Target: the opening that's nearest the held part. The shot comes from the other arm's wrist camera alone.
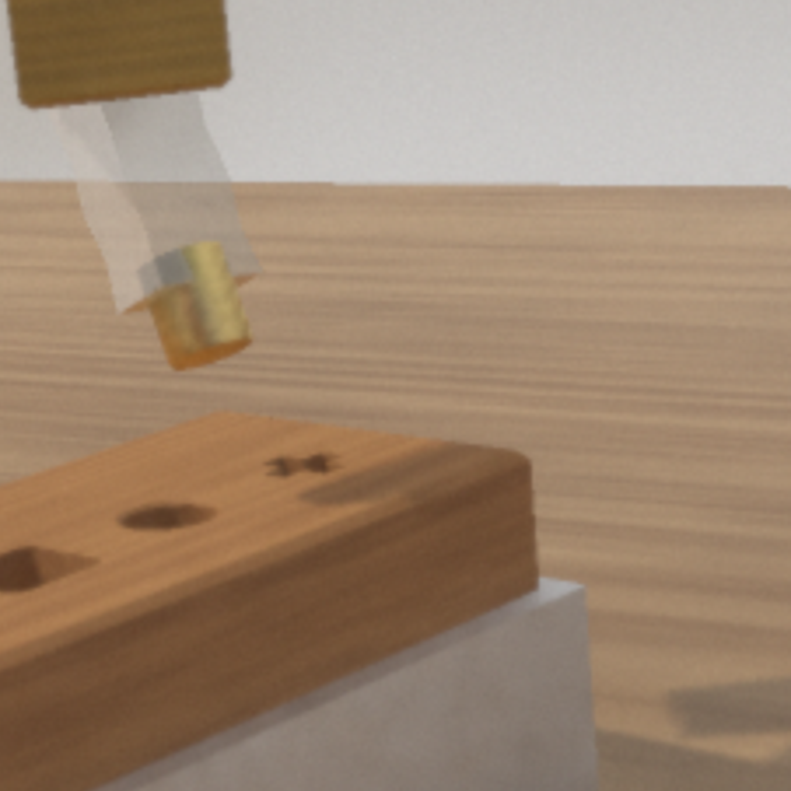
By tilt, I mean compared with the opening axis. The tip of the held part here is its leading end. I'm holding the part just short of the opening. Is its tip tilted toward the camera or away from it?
Toward the camera.
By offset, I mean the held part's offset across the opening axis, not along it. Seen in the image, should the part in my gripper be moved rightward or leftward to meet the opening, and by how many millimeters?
Leftward, 4.9 mm
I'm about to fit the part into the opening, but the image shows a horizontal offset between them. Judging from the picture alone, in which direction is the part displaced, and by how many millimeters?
Right, 4.9 mm.
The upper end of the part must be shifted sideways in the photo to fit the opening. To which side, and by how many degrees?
Right, 13°
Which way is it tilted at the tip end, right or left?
right
